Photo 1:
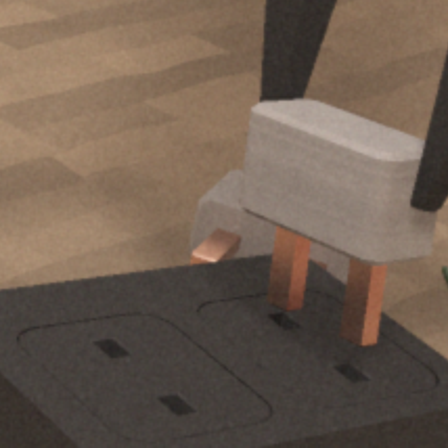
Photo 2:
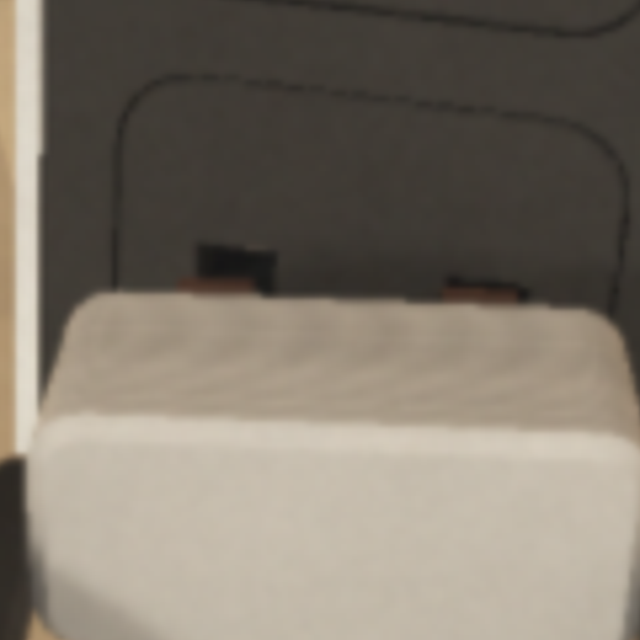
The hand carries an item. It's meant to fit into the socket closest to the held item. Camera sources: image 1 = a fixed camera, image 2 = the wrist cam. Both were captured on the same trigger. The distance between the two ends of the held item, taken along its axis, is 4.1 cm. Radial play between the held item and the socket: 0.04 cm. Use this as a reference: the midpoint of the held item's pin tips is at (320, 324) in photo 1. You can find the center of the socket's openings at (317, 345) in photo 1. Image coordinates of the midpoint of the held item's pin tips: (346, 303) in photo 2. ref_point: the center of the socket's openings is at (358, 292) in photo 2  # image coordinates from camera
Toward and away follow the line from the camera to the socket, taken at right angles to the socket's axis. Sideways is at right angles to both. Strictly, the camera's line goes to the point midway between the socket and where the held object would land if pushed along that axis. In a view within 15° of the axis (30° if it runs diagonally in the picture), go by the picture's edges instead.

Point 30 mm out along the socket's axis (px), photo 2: (293, 444)
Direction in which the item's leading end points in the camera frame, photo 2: [0.03, -0.47, 0.88]
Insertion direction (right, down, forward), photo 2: [0.18, -0.43, 0.88]
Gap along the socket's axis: 0.5 cm
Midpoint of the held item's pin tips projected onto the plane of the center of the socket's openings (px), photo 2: (356, 282)
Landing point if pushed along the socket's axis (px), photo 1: (314, 346)
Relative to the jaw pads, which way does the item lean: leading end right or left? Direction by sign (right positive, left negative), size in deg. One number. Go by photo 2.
0
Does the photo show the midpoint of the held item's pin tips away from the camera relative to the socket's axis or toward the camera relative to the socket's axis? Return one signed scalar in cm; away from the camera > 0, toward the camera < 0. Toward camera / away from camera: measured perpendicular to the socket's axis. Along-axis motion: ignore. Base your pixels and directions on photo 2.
-0.1
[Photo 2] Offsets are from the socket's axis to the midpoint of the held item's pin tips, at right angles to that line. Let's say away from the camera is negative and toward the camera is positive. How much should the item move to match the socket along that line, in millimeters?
-1 mm
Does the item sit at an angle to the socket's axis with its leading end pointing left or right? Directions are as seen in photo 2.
Left
